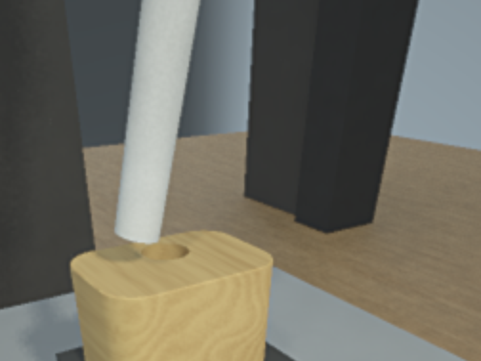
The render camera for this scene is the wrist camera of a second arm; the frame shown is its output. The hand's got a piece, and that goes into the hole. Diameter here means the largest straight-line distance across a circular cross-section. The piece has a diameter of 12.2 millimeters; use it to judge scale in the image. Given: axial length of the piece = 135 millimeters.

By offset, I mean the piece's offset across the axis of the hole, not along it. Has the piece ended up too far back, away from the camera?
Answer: No
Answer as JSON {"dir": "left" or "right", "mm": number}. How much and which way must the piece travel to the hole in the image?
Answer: {"dir": "right", "mm": 8}
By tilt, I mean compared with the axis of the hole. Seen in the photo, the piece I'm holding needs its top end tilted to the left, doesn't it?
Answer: Yes
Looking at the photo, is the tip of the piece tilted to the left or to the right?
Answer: To the left.
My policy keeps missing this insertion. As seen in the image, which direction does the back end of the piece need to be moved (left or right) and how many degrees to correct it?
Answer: Left, 13 degrees
